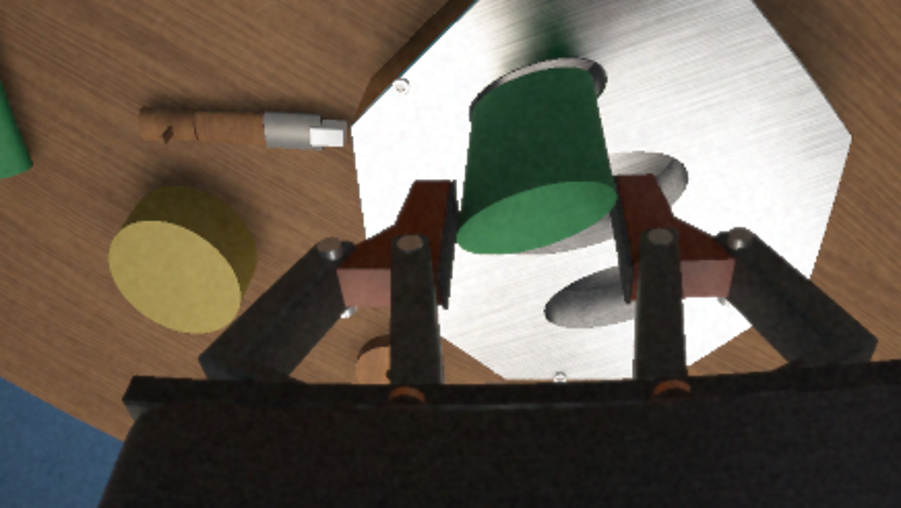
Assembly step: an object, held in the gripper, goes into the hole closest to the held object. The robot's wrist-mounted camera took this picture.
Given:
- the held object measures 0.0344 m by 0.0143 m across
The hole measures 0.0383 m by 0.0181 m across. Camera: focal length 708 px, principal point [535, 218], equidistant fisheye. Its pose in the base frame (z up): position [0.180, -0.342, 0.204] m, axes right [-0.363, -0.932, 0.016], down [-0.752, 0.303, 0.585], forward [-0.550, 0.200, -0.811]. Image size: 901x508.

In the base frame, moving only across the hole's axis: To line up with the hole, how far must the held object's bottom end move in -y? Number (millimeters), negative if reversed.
1
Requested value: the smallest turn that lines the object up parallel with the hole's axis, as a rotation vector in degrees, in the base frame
[0, 0, 0]
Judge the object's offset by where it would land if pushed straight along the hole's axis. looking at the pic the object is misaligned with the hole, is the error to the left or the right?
to the left
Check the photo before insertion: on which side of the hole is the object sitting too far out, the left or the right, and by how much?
The left, 1 mm
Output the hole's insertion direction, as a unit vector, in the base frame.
[0.00, 0.00, -1.00]
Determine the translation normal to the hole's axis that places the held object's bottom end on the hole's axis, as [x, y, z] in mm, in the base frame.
[-0.6, -1.3, 0.0]
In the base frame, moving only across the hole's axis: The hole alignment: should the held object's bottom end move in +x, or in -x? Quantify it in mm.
1 mm -x
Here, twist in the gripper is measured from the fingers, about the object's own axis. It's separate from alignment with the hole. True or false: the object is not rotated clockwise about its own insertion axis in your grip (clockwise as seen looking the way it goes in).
True
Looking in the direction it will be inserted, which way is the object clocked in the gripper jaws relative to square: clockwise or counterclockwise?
Counterclockwise
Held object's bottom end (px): [531, 98]
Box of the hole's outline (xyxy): [470, 59, 604, 133]
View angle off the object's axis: 26°
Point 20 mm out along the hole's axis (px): [538, 133]
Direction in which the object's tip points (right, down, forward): [-0.02, -0.59, 0.81]
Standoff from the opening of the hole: 1 mm
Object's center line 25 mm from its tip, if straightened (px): [532, 144]
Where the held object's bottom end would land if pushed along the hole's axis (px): [531, 96]
